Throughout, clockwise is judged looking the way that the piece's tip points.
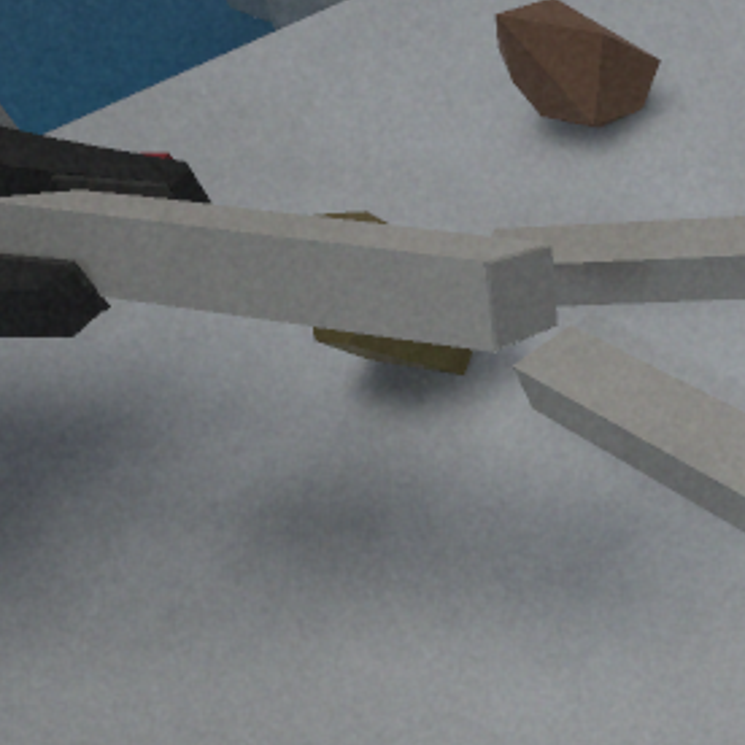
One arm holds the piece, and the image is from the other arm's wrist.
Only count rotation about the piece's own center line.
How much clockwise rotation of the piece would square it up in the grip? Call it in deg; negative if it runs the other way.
25
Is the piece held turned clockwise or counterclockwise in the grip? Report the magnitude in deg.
25° counterclockwise
